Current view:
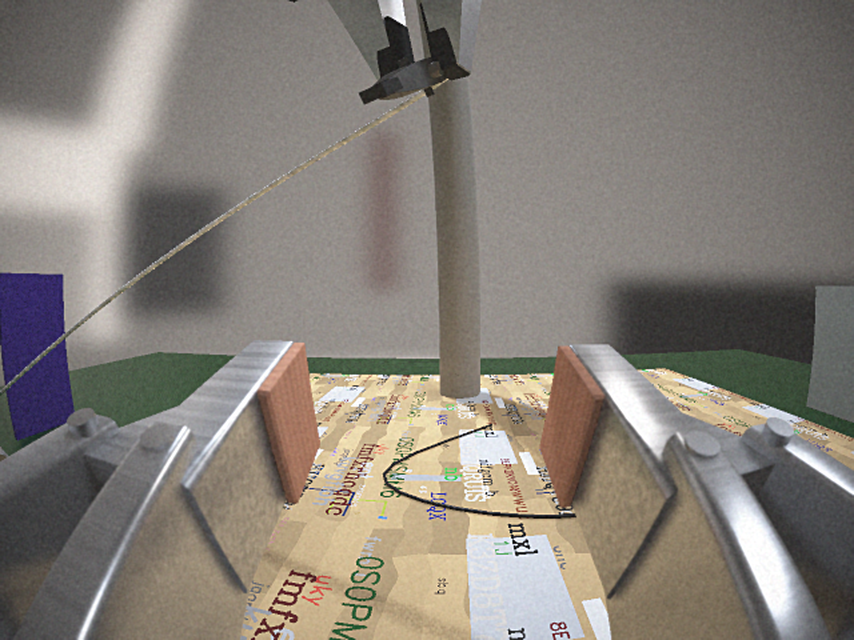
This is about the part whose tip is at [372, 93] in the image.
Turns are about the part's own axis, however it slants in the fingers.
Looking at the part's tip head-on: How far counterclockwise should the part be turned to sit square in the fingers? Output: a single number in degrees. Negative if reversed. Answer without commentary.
-4
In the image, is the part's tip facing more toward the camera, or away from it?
Toward
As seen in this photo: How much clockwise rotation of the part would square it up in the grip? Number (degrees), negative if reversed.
4
